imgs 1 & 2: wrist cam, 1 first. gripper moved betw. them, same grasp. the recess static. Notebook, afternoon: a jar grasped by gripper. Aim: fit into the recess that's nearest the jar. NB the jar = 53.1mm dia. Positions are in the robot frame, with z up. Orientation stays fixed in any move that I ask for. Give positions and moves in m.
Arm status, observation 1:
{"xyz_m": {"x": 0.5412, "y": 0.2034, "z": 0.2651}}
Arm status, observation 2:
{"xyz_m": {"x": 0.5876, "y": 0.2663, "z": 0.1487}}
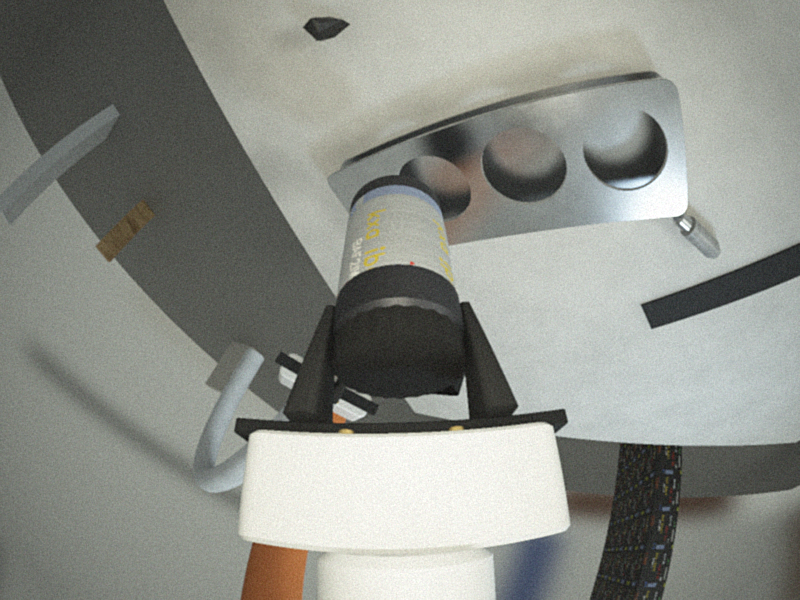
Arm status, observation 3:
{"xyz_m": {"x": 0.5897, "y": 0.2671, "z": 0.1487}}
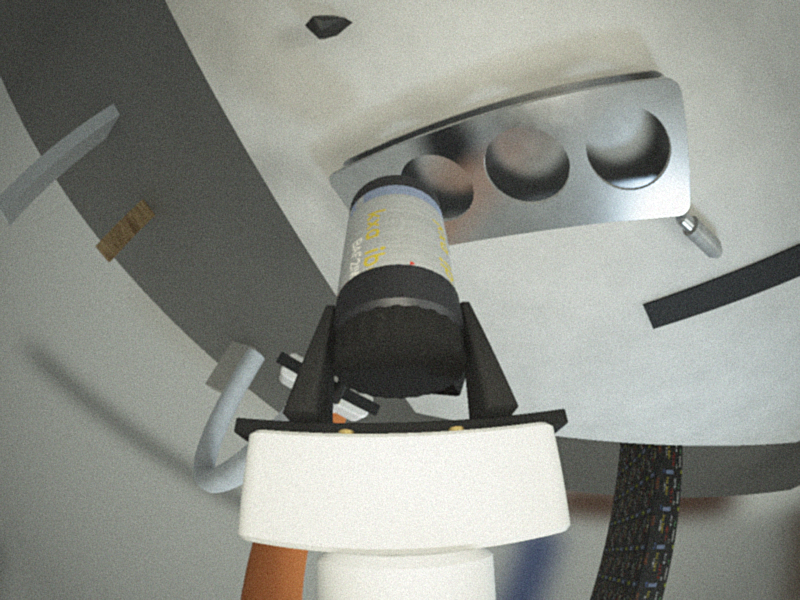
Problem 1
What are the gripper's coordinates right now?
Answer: {"x": 0.5897, "y": 0.2671, "z": 0.1487}

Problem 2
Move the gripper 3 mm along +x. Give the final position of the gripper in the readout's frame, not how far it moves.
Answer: {"x": 0.5927, "y": 0.2671, "z": 0.1487}

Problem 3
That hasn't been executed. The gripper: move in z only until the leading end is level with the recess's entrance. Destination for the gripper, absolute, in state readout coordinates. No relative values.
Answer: {"x": 0.5897, "y": 0.2671, "z": 0.0963}
